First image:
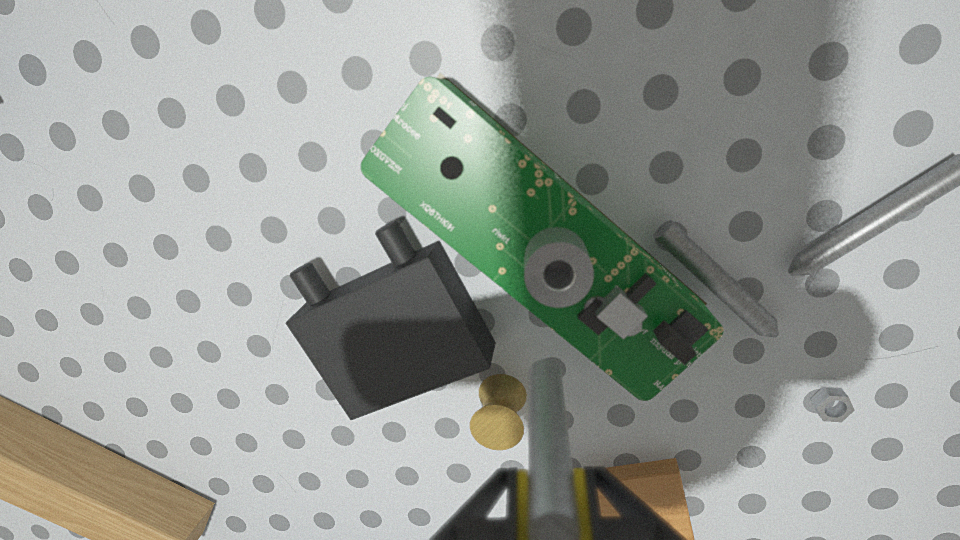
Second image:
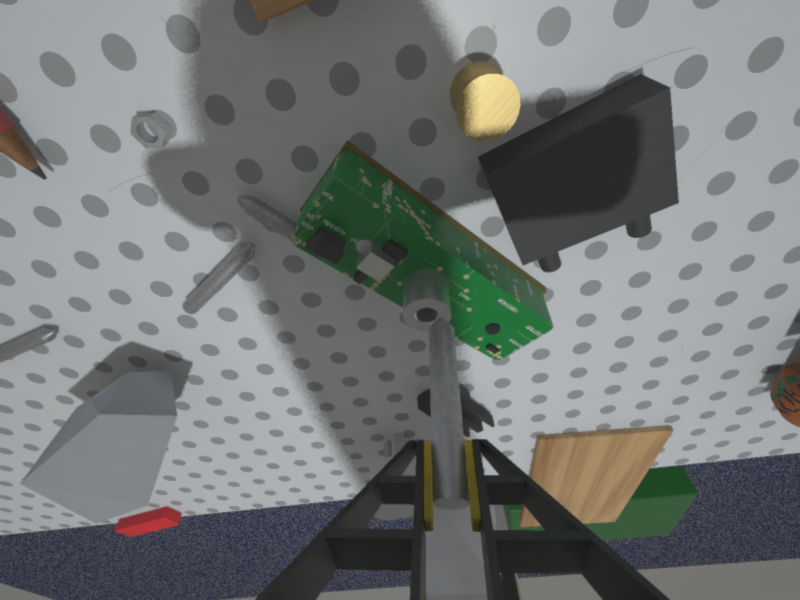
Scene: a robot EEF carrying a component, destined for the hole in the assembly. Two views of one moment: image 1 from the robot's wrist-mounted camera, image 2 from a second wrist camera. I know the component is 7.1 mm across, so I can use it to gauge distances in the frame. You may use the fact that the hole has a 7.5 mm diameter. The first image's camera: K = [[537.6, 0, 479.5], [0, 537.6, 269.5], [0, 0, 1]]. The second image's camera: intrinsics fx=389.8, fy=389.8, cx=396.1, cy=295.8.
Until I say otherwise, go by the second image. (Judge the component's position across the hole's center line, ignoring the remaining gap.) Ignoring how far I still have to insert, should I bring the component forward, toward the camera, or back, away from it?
I should bring it back.
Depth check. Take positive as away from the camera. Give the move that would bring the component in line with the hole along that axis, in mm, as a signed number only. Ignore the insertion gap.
+15.8
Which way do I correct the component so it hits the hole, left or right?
left
